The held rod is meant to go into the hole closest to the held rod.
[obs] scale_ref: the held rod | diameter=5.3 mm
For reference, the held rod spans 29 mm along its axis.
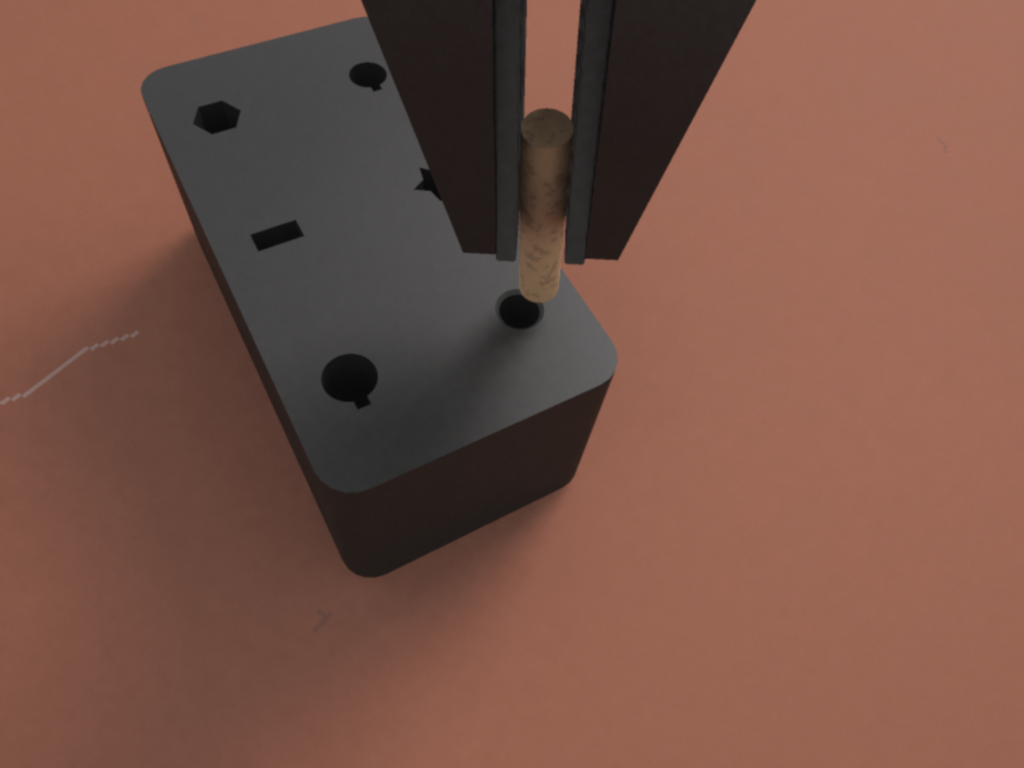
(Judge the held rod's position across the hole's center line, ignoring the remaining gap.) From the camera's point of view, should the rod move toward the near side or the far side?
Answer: Toward the near side.
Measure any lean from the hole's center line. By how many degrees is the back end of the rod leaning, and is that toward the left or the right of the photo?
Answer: 4.3°, toward the left.
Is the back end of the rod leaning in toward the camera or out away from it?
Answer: toward
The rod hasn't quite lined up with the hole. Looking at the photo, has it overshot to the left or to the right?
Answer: It has overshot to the right.
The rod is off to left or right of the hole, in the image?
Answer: Right
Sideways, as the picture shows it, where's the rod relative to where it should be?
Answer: Too far right
